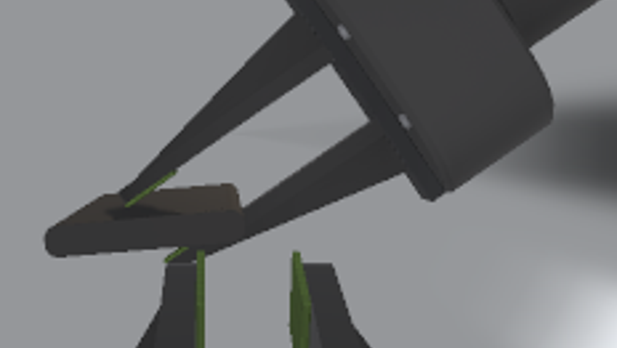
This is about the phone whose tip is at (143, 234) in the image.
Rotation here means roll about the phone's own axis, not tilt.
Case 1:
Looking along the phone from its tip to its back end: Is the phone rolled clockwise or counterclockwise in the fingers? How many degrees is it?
30 degrees clockwise
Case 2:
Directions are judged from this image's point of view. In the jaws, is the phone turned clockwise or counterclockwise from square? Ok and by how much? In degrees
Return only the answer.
30 degrees clockwise
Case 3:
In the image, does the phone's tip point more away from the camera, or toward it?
toward
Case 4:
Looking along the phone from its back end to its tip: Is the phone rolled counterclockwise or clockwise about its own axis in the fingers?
counterclockwise
